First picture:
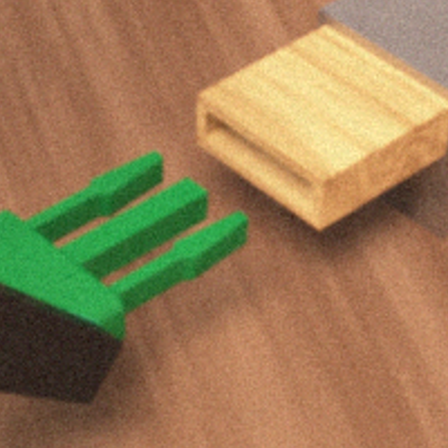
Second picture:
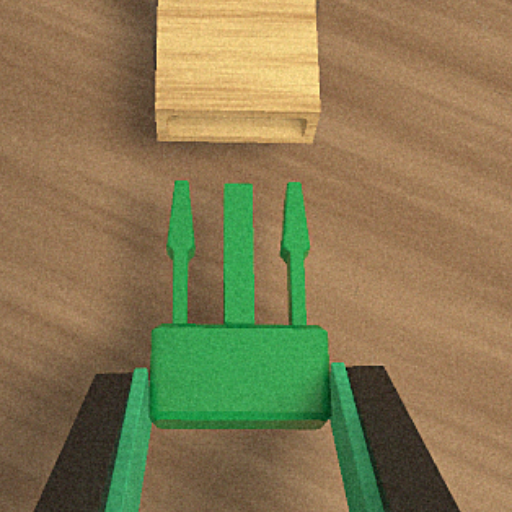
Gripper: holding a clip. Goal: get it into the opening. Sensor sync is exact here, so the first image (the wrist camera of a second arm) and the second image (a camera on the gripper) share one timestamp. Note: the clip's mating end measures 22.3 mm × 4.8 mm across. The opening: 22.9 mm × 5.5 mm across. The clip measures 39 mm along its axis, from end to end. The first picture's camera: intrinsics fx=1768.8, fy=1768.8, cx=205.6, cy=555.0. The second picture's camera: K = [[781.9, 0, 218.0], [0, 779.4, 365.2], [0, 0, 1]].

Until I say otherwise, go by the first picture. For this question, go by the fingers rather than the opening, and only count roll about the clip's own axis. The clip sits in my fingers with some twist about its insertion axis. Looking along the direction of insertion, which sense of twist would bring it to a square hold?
Counterclockwise

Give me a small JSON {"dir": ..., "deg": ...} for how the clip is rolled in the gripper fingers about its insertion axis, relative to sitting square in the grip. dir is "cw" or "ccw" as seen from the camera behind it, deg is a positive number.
{"dir": "cw", "deg": 4}

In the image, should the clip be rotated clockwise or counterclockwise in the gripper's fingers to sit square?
counterclockwise
